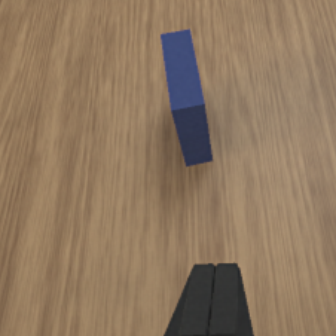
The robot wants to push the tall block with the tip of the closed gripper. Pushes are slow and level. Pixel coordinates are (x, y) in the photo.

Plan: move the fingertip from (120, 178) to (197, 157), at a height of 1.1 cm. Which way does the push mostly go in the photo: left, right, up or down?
right

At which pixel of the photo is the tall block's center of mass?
(188, 100)

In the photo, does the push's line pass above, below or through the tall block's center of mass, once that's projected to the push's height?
Below it

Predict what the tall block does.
It slides, and turns counterclockwise by about 20° (seen from above).
